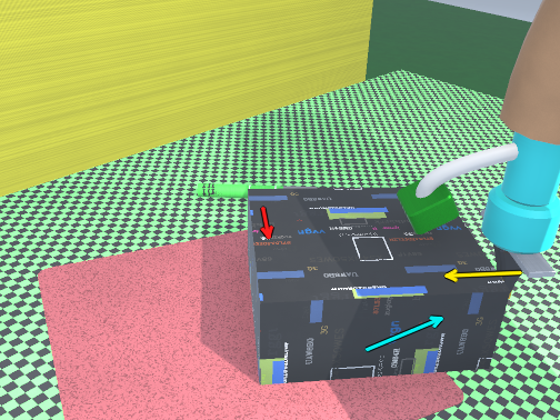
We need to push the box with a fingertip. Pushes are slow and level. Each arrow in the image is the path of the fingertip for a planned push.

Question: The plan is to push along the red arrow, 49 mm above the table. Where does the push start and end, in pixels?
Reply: From (263, 208) to (268, 236)

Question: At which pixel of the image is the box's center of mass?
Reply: (360, 273)

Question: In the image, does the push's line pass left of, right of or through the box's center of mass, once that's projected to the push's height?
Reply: Left of it

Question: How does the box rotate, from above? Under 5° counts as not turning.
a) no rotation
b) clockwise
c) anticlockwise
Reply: c
